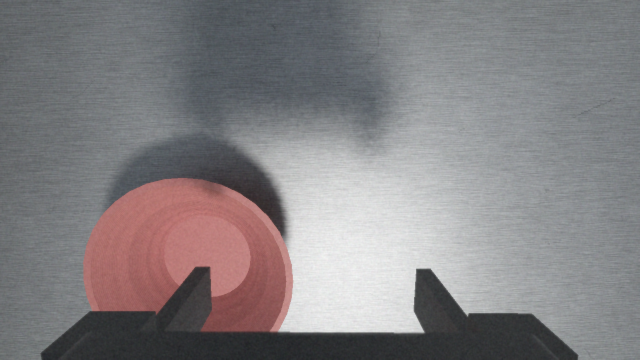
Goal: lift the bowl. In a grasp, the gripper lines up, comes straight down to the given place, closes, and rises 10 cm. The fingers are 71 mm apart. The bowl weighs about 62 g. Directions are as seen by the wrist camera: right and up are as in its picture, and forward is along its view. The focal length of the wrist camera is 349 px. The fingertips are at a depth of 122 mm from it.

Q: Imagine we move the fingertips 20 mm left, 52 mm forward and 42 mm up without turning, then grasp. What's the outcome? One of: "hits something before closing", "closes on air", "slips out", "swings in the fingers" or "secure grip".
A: hits something before closing

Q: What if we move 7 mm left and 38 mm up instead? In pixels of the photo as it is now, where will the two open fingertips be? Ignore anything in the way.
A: (192, 177) and (395, 180)

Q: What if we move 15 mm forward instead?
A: (223, 276) and (404, 277)
